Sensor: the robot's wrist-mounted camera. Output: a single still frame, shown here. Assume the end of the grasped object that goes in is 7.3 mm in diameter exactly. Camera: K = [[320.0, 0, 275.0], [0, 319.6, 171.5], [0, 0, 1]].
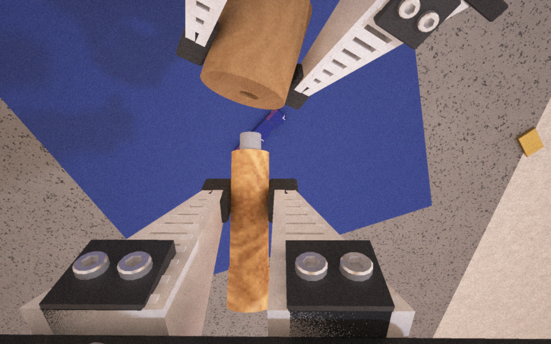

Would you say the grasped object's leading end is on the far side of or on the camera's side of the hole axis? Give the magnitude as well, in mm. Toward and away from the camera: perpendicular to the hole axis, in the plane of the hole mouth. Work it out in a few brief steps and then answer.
Tip at (250,134), hole at (248,95)
Gap along the axis ≈ 15.7 mm
Pushed straight in, it lands at (263,91)
Its miss has a component of 9.0 px towards the camera
Scale that way ≈ 0.85 px/mm
Offset = 9.0 / 0.85 = 10.6 mm
So: 10.6 mm to the camera's side

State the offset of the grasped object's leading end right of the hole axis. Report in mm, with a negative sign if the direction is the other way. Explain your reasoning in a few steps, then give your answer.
Tip at (250,134), hole at (248,95)
Gap along the axis ≈ 15.7 mm
Pushed straight in, it lands at (263,91)
Its miss has a component of 13.1 px right
Scale that way ≈ 2.78 px/mm
Offset = 13.1 / 2.78 = 4.7 mm
So: 4.7

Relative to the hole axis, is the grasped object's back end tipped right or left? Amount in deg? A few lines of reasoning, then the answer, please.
Tip at (250,134)
50 mm back along its center line: (248,285)
If it were straight, that would be at (206,277)
The difference has a component of 41.8 px right
At about 3.06 px/mm, that's 41.8 / 3.06 = 13.7 mm
Its back end leans asin(13.7 / 50) = 16° that way, so its tip points left
So: 16° right

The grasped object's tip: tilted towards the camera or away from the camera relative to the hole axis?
Away
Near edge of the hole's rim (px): (249,93)
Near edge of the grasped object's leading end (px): (251,131)
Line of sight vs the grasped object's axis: 76°
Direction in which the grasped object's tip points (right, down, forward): [0.00, -0.99, 0.12]
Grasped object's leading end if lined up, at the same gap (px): (236,135)
